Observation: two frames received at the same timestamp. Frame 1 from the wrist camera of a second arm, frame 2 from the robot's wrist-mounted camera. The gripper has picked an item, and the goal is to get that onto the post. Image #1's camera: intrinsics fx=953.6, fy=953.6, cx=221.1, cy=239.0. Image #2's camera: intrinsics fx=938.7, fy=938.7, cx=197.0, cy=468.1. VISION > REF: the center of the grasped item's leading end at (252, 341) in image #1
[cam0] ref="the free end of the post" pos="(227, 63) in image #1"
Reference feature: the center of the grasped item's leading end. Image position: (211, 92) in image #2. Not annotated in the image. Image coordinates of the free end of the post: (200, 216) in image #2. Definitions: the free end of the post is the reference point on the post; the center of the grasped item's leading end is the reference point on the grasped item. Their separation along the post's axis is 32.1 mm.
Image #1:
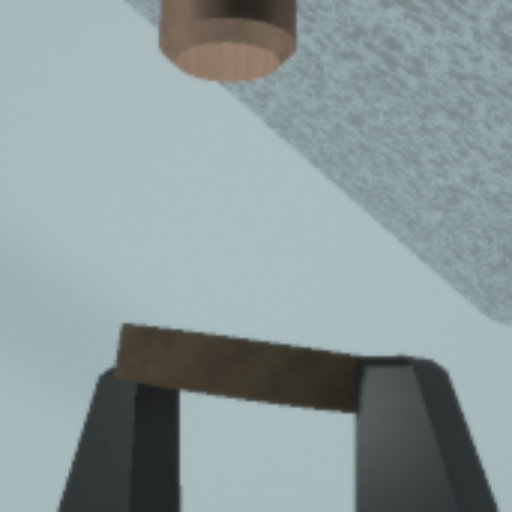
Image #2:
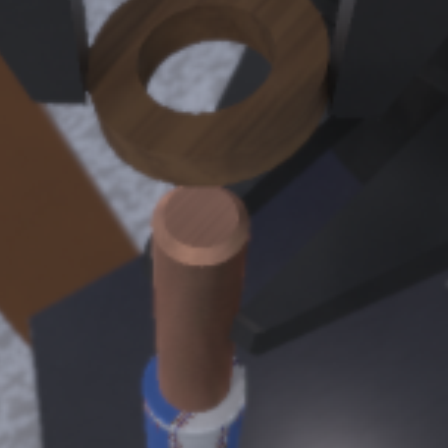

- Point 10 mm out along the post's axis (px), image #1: (226, 145)
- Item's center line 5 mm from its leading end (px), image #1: (246, 386)
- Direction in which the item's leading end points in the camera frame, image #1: [0.14, -0.98, 0.12]
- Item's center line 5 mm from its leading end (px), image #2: (206, 62)
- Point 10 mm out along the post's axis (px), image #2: (202, 176)
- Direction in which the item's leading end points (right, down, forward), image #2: [0.13, 0.36, 0.92]
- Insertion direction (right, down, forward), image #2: [-0.02, 0.35, 0.94]
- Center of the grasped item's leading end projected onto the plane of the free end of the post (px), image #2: (205, 238)
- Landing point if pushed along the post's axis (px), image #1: (254, 73)
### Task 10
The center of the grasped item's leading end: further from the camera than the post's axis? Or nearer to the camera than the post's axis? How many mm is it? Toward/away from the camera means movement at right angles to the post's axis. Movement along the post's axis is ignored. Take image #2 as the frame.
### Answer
4 mm nearer
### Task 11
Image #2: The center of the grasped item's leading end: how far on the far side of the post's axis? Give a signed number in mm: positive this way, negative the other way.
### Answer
-4
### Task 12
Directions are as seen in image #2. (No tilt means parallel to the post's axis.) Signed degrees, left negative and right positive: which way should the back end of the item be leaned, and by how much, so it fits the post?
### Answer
+9°
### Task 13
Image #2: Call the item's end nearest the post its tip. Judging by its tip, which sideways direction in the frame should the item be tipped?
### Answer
Left
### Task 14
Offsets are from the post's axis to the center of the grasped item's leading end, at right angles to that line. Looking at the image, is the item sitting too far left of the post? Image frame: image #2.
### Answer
No
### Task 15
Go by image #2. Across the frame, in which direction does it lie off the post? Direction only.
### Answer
right
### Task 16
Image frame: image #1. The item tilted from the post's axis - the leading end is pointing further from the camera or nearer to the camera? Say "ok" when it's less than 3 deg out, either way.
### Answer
Nearer
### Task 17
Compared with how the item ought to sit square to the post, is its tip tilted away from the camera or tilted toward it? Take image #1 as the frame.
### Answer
Toward it
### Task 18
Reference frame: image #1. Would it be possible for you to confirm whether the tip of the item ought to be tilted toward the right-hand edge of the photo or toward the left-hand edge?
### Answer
It ought to be tilted toward the left-hand edge.
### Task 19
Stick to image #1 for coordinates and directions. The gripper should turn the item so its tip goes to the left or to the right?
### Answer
So the tip goes to the left.
